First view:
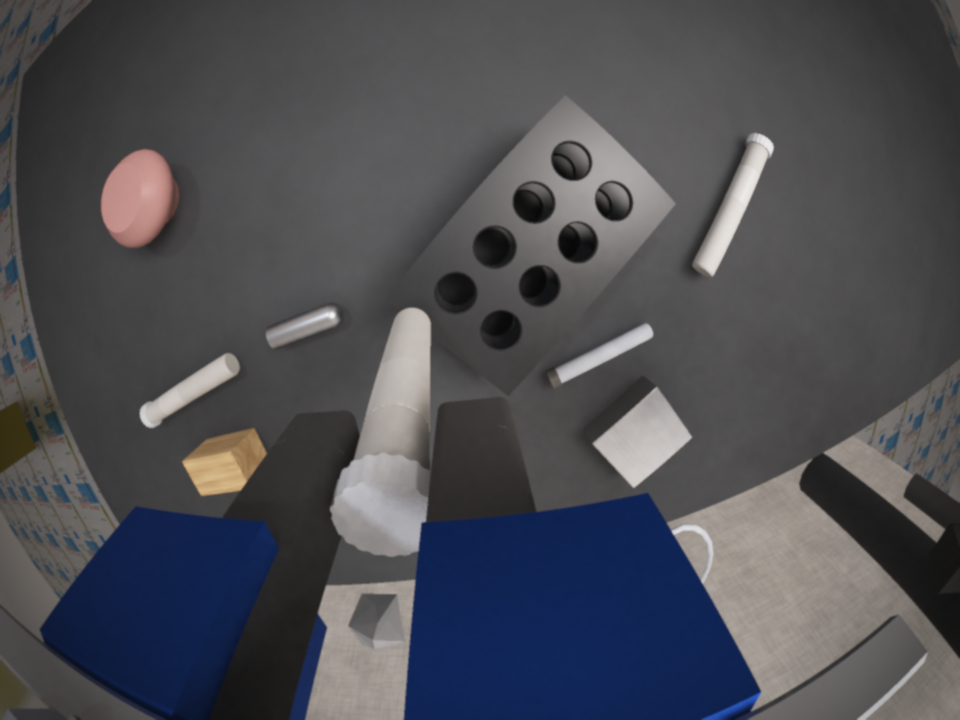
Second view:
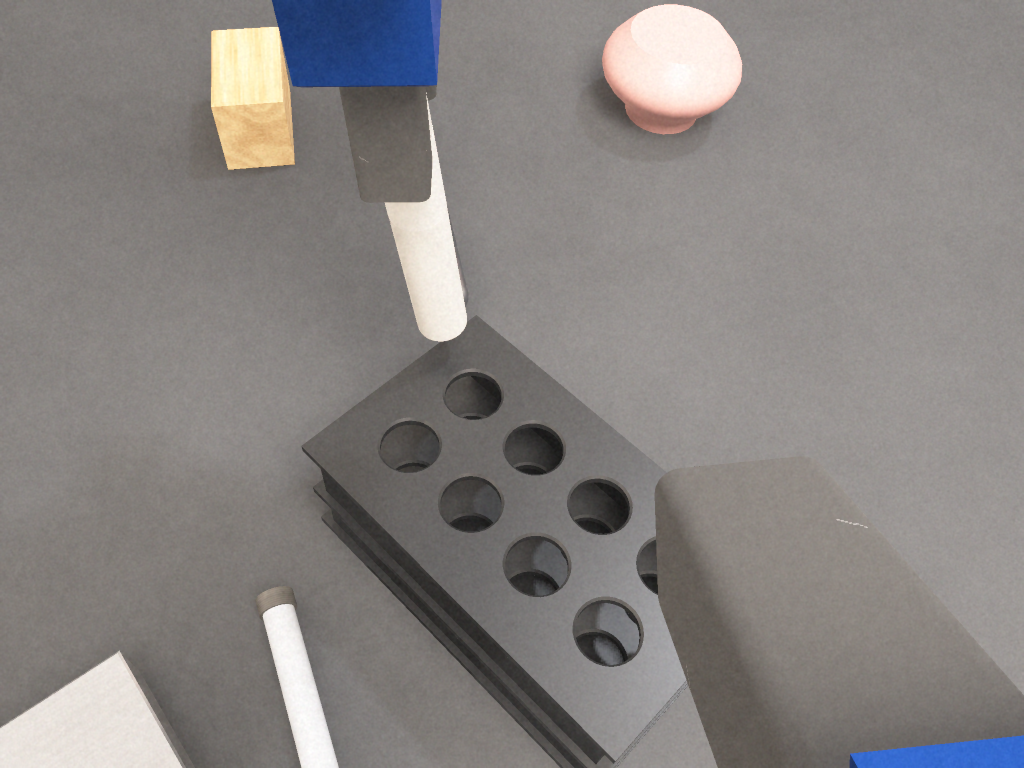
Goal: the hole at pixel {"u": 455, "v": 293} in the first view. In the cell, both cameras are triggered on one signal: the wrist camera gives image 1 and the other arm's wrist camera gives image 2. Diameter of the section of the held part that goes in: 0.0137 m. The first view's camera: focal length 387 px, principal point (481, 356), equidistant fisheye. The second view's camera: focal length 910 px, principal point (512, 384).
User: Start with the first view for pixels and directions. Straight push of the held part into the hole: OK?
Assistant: No. Tilt the held part's rear end 4 deg left and 6 deg up in the image, pivoting on its tip. Move the held part 16 mm right and 10 mm up in the image. Then push it straight in.
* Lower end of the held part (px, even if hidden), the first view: (412, 325)
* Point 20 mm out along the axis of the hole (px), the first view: (454, 300)
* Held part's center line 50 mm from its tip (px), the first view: (402, 387)
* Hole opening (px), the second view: (473, 393)
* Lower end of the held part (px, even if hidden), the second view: (442, 322)
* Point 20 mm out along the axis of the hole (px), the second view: (474, 351)
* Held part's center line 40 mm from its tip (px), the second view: (421, 228)
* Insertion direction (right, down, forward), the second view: [-0.05, 0.56, 0.83]
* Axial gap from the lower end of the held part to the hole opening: 10 mm
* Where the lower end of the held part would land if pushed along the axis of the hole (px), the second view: (443, 343)
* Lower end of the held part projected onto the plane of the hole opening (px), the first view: (415, 319)
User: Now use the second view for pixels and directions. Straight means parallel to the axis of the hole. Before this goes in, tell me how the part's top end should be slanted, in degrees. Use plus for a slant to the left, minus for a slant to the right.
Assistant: -7°
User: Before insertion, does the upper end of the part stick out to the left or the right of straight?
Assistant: left
